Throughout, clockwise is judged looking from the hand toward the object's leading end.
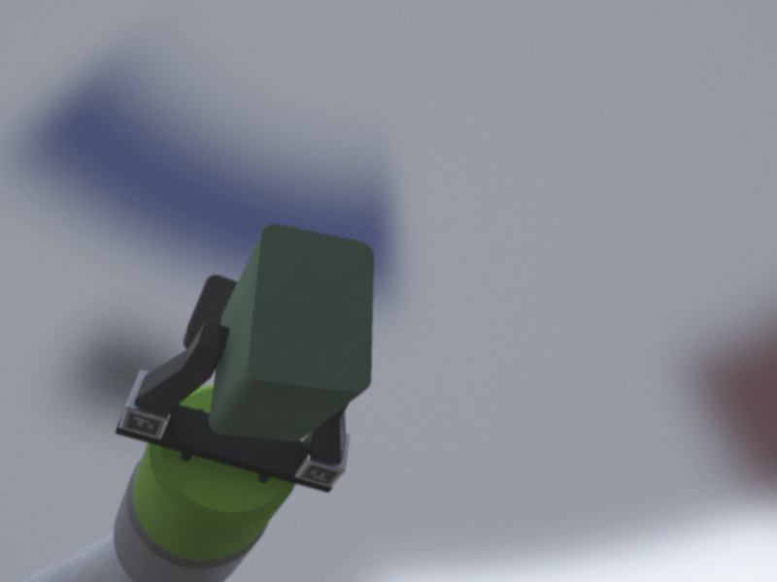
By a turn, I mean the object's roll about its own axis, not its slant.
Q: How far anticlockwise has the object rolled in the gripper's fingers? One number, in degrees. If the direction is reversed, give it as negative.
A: -10.7
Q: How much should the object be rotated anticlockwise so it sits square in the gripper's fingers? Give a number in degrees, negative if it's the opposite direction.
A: 10.7
